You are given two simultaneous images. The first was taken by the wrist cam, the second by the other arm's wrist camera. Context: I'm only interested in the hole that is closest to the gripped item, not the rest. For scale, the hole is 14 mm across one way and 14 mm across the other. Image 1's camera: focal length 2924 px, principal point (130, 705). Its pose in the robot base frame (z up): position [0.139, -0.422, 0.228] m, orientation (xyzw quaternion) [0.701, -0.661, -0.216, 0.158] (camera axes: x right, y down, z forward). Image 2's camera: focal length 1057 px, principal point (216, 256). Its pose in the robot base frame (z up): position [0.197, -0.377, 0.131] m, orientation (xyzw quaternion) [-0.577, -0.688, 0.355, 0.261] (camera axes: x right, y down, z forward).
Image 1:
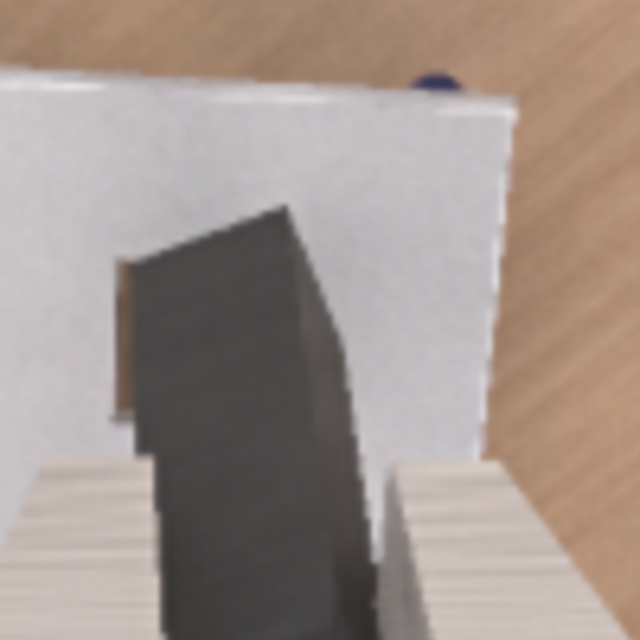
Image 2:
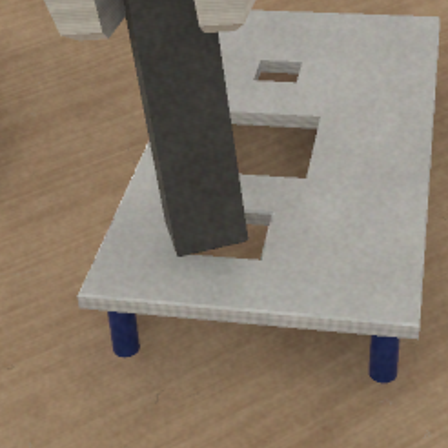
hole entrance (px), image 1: (203, 350)
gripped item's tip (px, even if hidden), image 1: (236, 299)
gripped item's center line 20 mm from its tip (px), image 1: (248, 430)
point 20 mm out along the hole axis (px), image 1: (183, 461)
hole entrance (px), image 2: (228, 232)
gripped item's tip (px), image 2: (206, 233)
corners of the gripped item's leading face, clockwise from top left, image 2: (170, 225), (230, 212), (244, 242), (181, 256)
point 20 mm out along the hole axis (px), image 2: (222, 137)
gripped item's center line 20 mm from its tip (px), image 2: (188, 131)
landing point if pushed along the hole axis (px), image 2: (207, 251)
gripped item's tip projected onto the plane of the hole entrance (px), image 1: (240, 279)
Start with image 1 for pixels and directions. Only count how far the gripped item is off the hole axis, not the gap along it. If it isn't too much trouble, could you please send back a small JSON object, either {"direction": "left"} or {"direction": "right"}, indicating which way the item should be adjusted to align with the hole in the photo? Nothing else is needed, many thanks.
{"direction": "left"}
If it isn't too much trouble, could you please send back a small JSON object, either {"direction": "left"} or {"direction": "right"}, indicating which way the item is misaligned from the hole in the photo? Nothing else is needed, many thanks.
{"direction": "right"}
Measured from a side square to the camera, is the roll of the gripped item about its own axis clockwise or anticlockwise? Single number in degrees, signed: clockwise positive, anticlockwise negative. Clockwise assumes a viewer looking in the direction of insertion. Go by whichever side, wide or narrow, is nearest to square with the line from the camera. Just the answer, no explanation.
-16
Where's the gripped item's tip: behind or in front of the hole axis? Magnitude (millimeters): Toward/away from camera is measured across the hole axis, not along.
6 mm in front
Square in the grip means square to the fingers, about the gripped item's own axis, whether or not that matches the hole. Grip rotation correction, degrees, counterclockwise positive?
-23°
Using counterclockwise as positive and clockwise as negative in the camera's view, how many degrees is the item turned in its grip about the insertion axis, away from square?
+23°
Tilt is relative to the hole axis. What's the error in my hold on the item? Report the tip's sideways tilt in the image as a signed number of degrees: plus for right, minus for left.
-7°
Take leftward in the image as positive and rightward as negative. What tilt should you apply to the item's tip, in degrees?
-7°
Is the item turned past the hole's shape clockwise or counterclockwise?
counterclockwise
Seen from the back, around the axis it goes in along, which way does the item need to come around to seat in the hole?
Clockwise
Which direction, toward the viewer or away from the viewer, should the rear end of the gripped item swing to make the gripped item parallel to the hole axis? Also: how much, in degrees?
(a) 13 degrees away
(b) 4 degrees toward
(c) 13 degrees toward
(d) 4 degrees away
b
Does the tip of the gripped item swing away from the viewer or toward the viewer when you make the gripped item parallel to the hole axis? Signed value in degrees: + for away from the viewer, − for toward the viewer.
4
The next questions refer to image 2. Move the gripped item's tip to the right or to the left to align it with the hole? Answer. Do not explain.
right
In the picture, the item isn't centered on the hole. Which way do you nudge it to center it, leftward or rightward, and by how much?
Rightward, 4 mm
